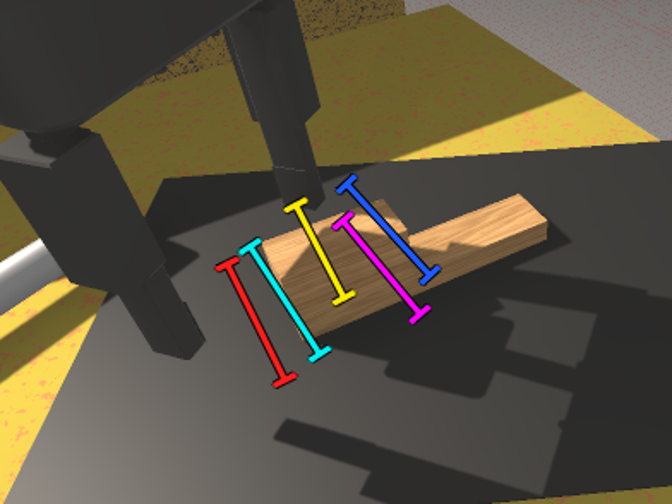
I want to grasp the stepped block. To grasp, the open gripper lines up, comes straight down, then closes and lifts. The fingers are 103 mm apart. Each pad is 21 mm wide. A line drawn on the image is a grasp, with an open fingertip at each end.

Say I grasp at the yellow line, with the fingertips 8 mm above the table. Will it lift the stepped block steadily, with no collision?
No.
